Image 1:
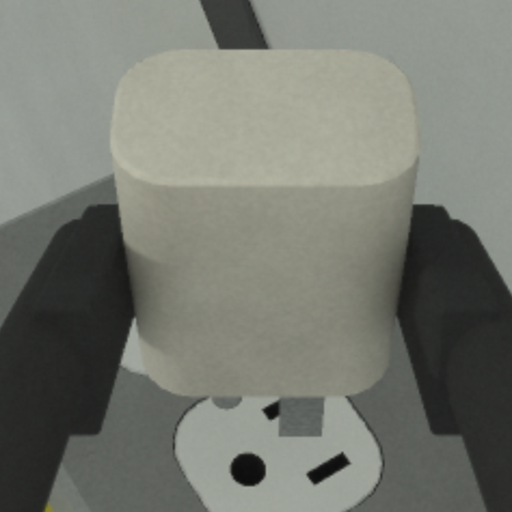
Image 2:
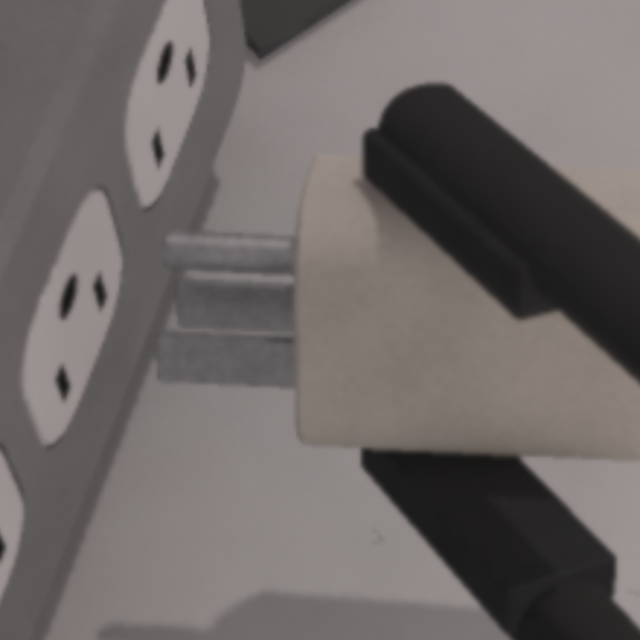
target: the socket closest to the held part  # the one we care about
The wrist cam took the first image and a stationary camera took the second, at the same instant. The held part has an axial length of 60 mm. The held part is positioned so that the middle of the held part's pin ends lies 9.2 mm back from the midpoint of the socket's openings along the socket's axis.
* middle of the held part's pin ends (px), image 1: (265, 398)
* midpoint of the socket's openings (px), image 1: (279, 451)
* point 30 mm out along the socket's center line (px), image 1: (310, 372)
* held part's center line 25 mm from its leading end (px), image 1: (265, 298)
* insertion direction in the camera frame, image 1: [-0.13, 0.50, 0.86]
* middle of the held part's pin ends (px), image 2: (165, 292)
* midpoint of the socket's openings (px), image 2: (75, 318)
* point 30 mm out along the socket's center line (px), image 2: (315, 377)
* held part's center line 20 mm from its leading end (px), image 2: (330, 300)
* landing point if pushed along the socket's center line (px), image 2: (93, 274)
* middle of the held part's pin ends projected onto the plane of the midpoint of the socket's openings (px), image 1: (258, 420)
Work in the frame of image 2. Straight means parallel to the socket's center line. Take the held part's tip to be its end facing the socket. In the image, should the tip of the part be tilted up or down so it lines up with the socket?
up
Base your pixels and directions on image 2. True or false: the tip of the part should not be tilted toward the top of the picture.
False
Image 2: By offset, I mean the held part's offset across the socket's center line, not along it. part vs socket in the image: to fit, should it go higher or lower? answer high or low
low
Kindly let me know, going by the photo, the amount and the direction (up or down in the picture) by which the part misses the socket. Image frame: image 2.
Up, 5.6 mm
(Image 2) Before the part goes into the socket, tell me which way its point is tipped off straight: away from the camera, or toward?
Toward
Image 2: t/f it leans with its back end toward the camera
false
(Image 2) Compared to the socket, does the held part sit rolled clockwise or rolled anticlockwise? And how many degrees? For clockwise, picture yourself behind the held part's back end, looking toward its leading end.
33.7° clockwise
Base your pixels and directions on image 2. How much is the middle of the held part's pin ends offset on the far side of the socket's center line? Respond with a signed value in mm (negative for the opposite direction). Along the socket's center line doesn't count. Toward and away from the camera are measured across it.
2.4
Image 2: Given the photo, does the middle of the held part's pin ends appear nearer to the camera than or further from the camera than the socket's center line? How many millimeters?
2.4 mm further
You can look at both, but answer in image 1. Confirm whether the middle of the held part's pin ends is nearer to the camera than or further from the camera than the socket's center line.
further
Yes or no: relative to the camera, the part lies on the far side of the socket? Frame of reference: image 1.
Yes
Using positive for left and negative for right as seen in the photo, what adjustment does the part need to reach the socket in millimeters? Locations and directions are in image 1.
-4.8 mm
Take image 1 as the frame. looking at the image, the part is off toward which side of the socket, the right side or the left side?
the left side
